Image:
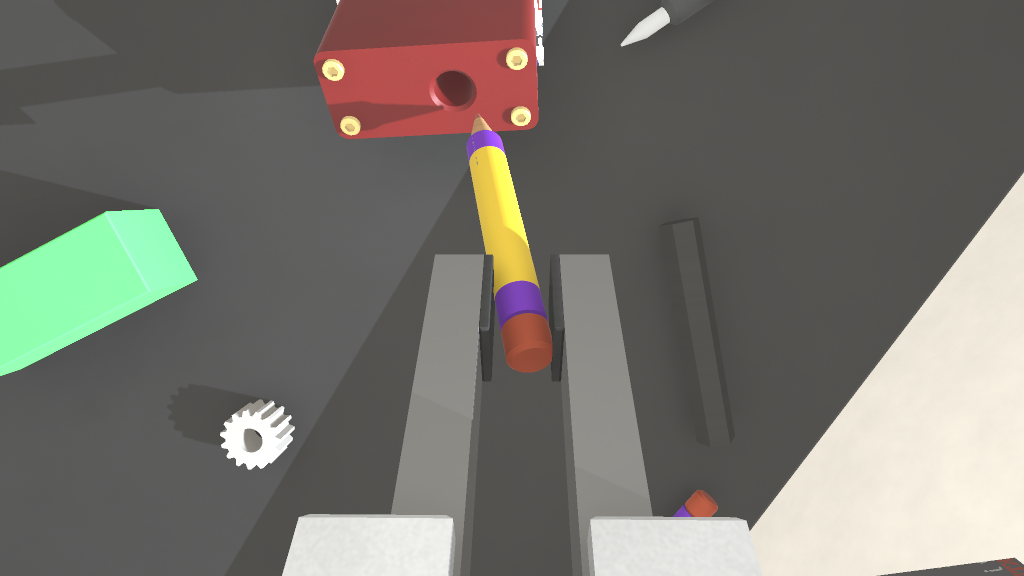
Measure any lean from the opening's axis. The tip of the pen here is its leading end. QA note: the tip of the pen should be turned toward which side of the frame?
Right
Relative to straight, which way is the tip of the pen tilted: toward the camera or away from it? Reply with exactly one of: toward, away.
away
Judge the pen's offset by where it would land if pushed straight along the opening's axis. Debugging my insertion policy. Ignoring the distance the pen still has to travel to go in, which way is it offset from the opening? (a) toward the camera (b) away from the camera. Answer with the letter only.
b
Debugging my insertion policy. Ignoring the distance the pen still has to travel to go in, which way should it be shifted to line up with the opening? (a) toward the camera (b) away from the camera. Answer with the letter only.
a
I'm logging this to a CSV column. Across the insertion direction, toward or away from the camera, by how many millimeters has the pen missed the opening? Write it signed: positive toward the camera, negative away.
-3.0
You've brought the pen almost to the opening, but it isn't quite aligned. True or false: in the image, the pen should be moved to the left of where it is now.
True
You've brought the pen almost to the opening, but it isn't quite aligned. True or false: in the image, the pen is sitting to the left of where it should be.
False
